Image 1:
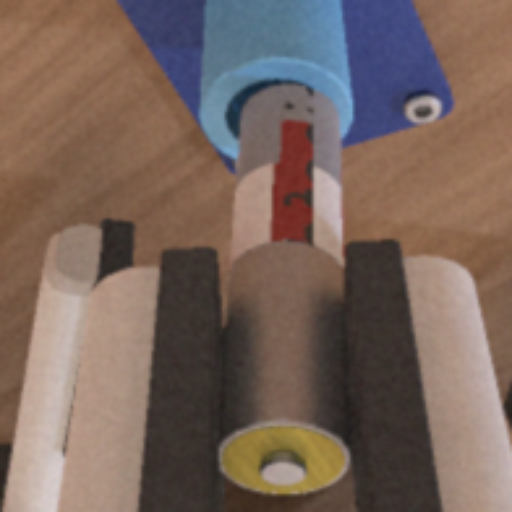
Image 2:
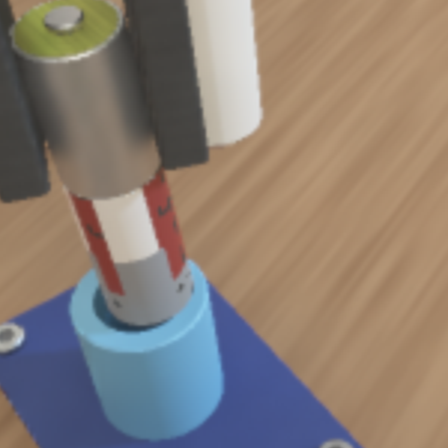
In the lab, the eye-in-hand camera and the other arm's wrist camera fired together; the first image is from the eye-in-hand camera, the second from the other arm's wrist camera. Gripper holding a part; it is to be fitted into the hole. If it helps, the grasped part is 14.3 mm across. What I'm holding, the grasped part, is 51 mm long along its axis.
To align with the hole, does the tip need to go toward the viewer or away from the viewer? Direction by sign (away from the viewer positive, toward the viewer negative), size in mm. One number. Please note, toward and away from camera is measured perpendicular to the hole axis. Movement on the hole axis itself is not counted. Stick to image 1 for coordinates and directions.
-0.1
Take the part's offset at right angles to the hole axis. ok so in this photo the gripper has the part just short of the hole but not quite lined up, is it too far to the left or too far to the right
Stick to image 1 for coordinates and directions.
too far to the right
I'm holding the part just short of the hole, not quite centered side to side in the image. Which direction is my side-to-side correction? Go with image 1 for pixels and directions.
Leftward.
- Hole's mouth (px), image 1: (276, 116)
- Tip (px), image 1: (290, 118)
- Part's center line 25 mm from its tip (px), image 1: (287, 262)
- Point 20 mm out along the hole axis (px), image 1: (280, 228)
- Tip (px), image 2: (150, 292)
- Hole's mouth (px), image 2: (139, 296)
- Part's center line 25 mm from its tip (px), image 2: (114, 178)
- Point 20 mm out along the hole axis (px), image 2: (116, 207)
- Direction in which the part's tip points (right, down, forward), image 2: [0.06, 0.67, 0.74]
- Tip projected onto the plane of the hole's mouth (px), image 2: (151, 294)
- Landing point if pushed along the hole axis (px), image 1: (290, 116)
